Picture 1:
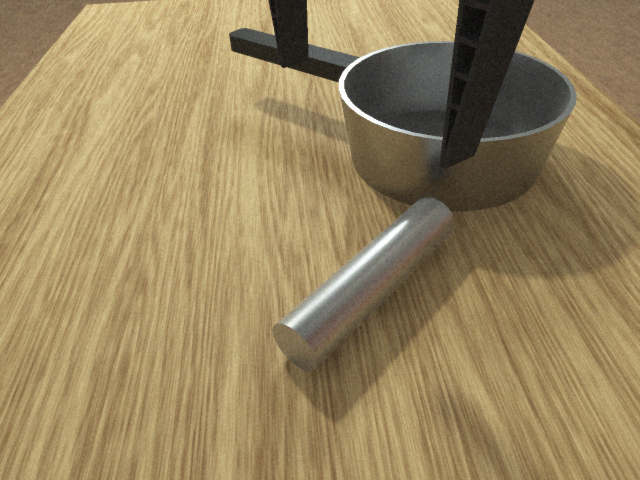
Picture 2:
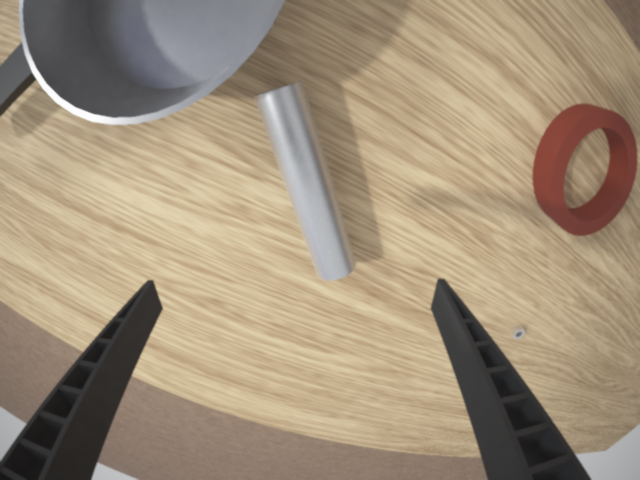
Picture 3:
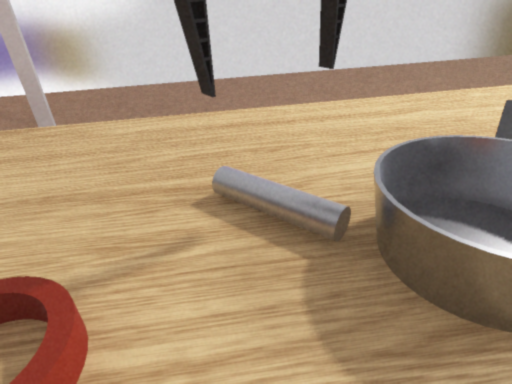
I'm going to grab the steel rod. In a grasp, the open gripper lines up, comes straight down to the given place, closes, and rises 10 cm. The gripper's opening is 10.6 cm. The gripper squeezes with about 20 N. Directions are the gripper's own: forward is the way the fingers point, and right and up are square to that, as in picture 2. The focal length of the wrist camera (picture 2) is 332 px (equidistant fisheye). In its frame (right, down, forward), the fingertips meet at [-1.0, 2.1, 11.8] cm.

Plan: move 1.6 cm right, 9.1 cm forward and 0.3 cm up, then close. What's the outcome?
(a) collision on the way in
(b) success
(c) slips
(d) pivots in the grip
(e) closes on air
c
